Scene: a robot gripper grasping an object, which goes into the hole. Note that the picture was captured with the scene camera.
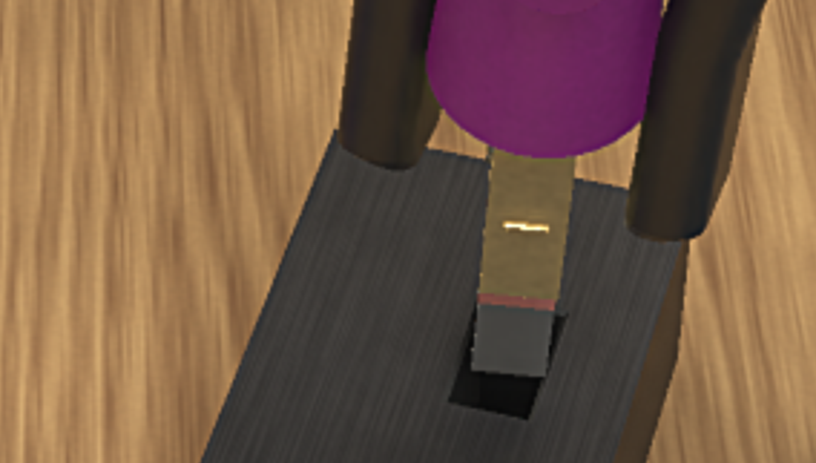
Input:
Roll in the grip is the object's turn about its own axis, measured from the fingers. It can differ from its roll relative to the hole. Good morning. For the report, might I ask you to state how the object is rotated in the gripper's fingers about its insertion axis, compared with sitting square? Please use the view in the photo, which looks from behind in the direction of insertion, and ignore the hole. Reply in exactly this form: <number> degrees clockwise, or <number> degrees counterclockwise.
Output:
13 degrees counterclockwise
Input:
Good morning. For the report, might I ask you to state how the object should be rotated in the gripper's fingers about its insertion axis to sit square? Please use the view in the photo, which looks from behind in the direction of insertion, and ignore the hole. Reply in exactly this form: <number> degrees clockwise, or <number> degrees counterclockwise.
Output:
13 degrees clockwise
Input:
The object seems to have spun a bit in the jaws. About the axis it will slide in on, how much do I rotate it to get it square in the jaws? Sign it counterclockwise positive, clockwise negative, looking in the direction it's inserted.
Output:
-13°
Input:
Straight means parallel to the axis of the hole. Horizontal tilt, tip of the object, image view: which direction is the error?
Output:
Left
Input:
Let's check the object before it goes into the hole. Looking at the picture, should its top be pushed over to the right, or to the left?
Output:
Left
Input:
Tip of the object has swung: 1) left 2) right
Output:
1
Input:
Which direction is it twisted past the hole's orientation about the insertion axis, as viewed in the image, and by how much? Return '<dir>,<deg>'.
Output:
counterclockwise,11
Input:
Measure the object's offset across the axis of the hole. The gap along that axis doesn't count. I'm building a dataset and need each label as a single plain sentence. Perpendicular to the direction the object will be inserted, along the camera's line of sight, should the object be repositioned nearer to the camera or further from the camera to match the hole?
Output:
It should be repositioned nearer to the camera.
